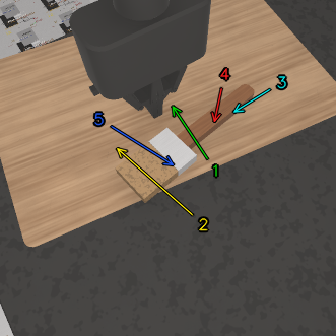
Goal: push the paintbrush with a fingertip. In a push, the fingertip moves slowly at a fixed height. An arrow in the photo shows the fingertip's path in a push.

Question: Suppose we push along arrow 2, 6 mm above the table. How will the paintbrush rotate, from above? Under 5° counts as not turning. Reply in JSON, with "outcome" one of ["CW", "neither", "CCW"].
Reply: {"outcome": "CW"}
